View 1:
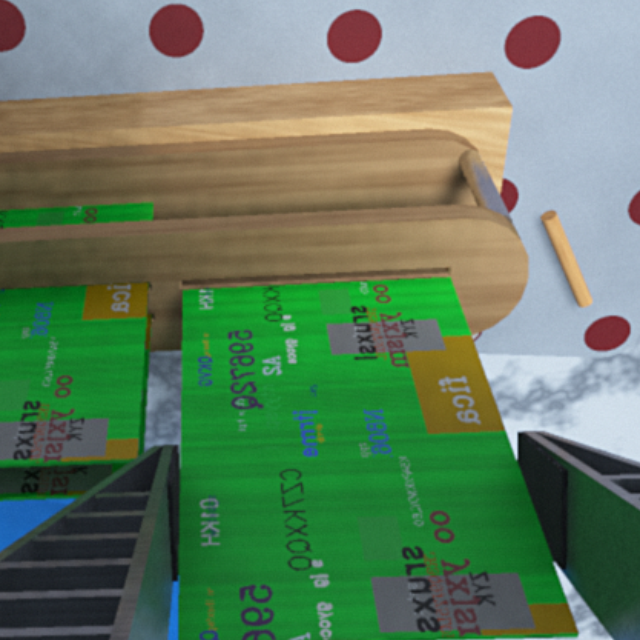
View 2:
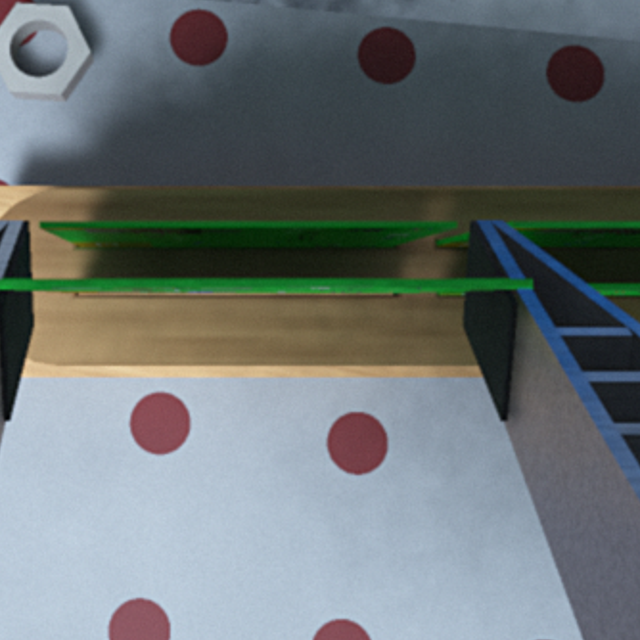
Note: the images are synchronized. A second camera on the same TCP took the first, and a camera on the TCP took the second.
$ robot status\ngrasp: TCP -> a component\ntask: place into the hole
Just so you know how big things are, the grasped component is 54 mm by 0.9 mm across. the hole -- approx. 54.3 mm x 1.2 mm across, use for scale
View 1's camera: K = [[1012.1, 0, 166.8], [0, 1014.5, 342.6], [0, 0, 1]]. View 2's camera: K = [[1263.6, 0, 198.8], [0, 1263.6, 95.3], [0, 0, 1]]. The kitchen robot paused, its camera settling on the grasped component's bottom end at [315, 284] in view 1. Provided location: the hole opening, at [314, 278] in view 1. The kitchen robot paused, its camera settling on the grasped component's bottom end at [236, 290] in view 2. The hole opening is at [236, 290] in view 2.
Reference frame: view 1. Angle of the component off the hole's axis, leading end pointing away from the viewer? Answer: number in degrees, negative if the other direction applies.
0
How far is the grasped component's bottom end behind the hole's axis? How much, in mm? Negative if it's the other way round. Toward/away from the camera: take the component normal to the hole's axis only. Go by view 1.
0
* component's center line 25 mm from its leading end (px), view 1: [328, 361]
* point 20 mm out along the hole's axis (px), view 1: [324, 337]
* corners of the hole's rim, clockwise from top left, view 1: [187, 281], [443, 269], [442, 274], [187, 286]
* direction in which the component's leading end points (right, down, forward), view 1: [0.02, -0.61, 0.79]
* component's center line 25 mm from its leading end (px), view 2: [241, 289]
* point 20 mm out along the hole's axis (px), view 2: [240, 289]
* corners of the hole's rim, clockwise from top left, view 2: [81, 287], [391, 287], [391, 294], [81, 294]
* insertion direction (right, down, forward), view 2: [0.00, 0.16, 0.99]
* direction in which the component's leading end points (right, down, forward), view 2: [0.00, 0.16, 0.99]
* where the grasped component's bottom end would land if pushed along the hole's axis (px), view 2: [236, 290]
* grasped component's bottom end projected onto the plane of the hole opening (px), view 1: [314, 278]
